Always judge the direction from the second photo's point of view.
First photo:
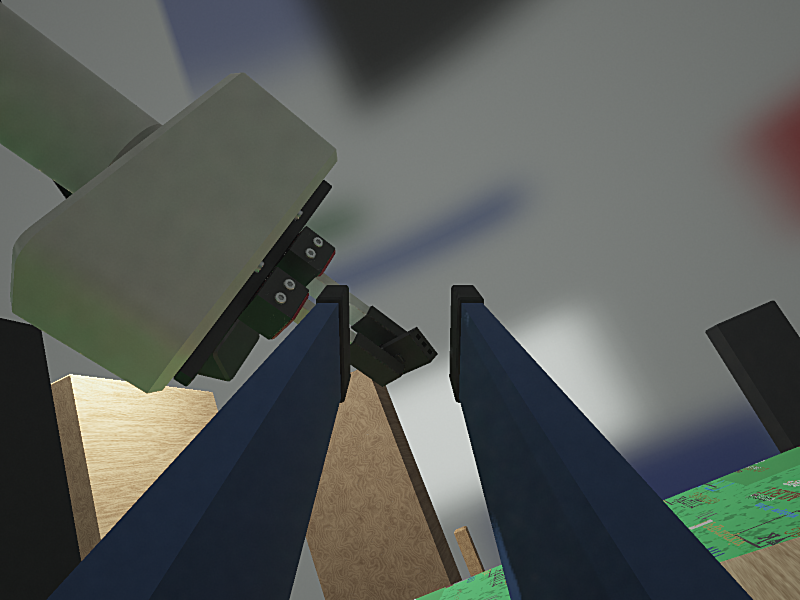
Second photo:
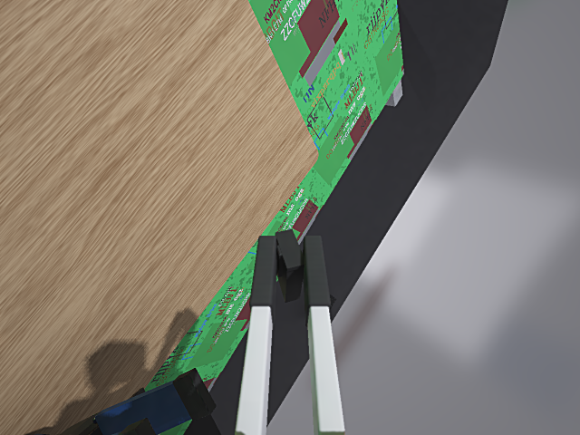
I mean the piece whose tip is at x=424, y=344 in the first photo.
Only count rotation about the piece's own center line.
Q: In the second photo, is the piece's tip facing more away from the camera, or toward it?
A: away
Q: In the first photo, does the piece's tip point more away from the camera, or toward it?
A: toward
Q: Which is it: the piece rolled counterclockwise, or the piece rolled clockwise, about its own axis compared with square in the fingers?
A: counterclockwise
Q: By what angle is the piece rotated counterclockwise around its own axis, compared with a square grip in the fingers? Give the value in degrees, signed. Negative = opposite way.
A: 17
